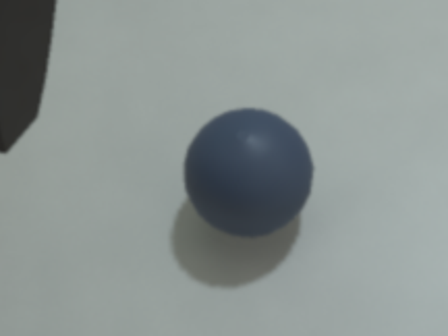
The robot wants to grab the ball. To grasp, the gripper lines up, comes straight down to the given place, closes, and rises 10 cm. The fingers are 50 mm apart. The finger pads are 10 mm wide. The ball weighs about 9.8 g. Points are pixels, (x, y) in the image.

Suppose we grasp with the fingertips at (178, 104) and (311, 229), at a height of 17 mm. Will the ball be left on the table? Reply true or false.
false
